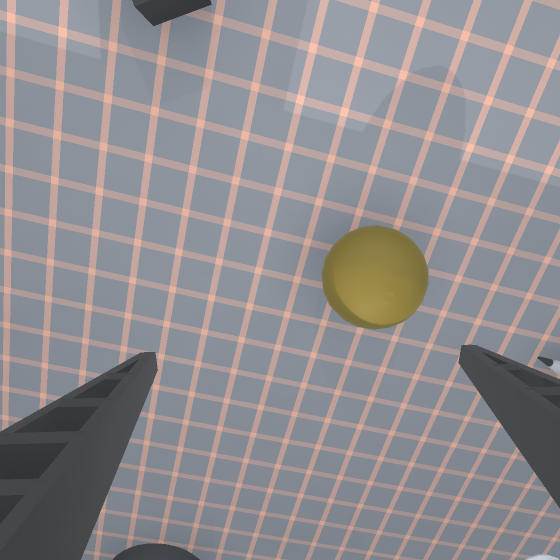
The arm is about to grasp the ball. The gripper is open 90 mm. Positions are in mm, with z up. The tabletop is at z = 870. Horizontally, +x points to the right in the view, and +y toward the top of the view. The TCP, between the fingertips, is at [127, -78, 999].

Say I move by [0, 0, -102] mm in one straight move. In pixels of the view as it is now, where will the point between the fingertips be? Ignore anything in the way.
[291, 260]

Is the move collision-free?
No

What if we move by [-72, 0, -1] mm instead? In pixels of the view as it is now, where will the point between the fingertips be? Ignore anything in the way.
[66, 358]

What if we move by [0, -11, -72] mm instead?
[294, 299]

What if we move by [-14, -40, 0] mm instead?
[264, 462]

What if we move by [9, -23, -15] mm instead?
[329, 390]

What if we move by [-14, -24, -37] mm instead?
[265, 362]
